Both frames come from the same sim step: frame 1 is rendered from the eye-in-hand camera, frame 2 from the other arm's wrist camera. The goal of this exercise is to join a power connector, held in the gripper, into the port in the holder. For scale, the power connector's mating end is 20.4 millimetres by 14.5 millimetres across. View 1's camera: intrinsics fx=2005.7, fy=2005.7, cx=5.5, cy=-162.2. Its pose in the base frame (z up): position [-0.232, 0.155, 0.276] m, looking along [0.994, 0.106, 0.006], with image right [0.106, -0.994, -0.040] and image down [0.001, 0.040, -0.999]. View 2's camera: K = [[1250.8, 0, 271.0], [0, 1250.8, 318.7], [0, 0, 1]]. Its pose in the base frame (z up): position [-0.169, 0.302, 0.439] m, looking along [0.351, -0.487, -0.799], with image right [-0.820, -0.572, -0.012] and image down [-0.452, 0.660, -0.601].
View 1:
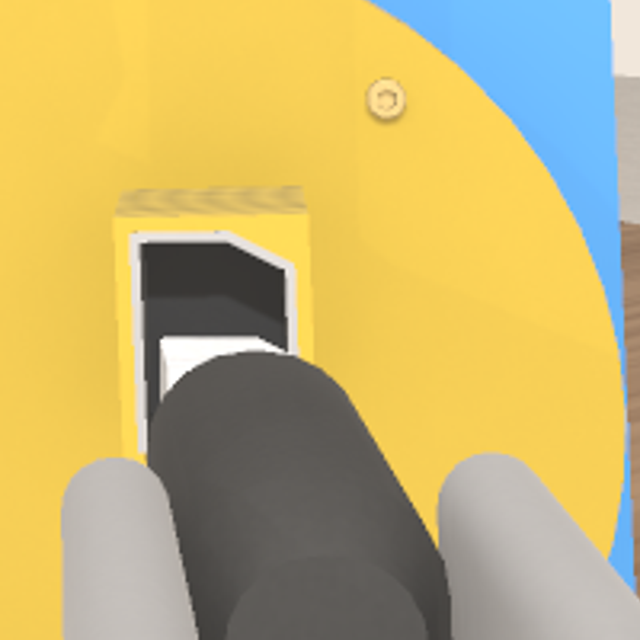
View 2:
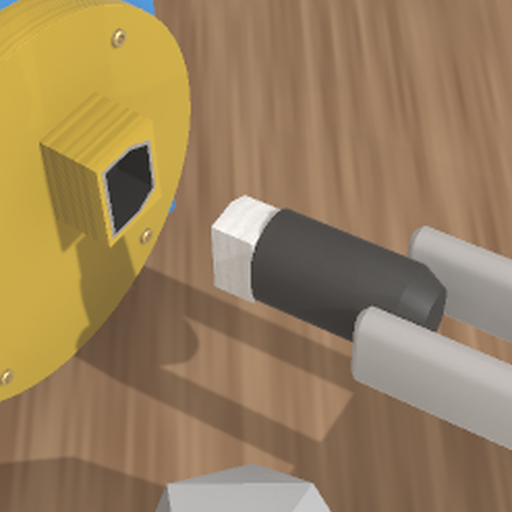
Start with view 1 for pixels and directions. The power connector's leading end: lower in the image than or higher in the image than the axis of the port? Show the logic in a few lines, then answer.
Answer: Tip at (242, 450), port at (215, 341)
Gap along the axis ≈ 26.5 mm
Pushed straight in, it lands at (239, 372)
Its miss has a component of 30.3 px toward the bottom of the picture
Scale that way ≈ 9.73 px/mm
Offset = 30.3 / 9.73 = 3.1 mm
Final answer: lower
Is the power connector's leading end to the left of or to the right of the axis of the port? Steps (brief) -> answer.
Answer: Tip at (242, 450), port at (215, 341)
Gap along the axis ≈ 26.5 mm
Pushed straight in, it lands at (239, 372)
Its miss has a component of 24.2 px to the right
Scale that way ≈ 9.79 px/mm
Offset = 24.2 / 9.79 = 2.5 mm
Final answer: right
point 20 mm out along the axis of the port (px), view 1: (214, 395)
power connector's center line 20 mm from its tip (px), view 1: (269, 524)
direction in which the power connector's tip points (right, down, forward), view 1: [0.01, 0.01, 1.00]
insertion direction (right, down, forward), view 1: [0.11, 0.00, 0.99]
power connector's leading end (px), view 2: (228, 236)
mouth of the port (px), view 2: (130, 185)
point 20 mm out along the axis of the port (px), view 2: (199, 221)
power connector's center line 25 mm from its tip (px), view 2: (325, 277)
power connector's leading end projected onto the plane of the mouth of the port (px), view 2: (138, 188)
